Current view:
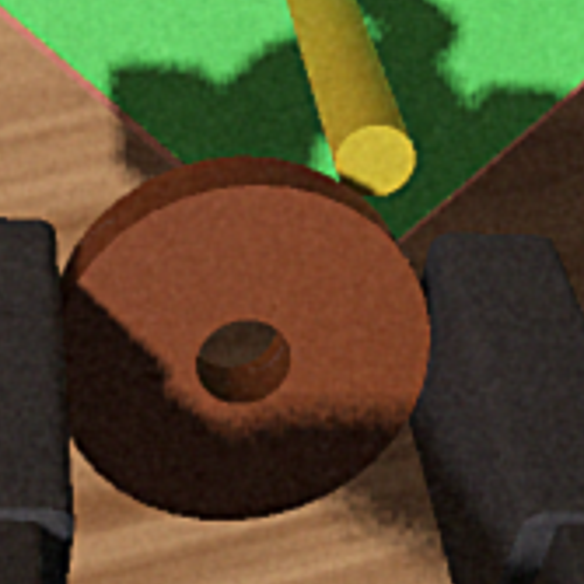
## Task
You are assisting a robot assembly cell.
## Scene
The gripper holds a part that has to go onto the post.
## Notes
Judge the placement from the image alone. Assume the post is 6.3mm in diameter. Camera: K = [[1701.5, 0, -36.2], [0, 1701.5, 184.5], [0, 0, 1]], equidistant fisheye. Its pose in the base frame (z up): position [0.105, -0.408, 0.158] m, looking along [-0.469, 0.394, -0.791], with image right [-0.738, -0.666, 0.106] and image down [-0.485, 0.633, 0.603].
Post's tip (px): (374, 161)
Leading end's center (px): (232, 326)
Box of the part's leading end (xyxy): [48, 154, 409, 481]
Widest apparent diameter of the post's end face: 80 px
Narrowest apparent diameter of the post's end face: 70 px
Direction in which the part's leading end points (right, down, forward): [0.00, -0.39, 0.92]
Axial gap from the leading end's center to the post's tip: 2.8 mm
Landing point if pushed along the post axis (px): (229, 307)
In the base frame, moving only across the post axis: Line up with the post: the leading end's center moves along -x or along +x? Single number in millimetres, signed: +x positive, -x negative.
1.4
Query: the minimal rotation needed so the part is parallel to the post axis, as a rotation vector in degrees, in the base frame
[-7, -2, 1]
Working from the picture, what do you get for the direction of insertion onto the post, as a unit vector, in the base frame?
[-0.21, 0.00, -0.98]
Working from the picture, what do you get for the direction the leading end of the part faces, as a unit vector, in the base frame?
[-0.24, 0.12, -0.96]
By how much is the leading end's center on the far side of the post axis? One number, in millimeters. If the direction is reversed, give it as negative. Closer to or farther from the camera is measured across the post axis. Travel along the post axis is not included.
10.2
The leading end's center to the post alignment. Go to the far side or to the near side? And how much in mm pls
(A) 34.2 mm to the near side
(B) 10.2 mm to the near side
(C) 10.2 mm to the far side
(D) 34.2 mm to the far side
B
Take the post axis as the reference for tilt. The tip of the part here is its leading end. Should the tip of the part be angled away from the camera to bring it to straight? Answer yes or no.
no
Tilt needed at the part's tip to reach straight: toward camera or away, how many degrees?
Toward, 5°
